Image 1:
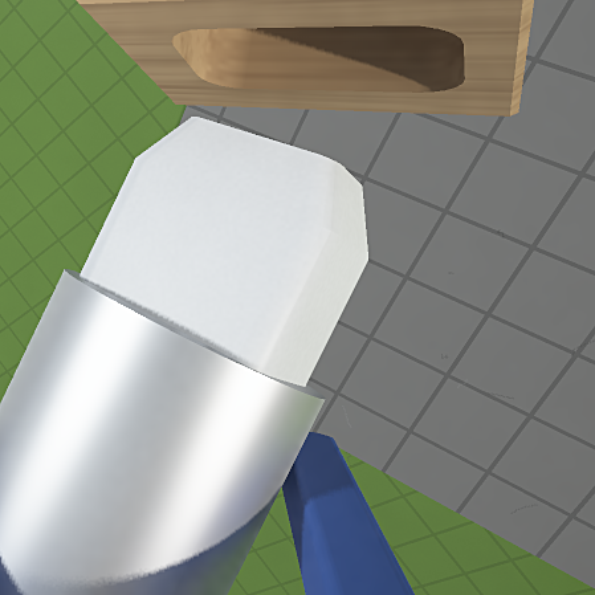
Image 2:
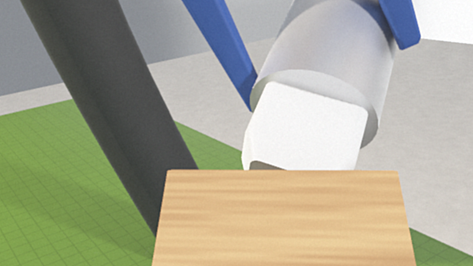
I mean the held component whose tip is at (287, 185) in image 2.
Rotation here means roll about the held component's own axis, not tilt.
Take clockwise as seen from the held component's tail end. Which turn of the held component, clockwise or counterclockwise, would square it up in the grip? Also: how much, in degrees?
Clockwise, 32°
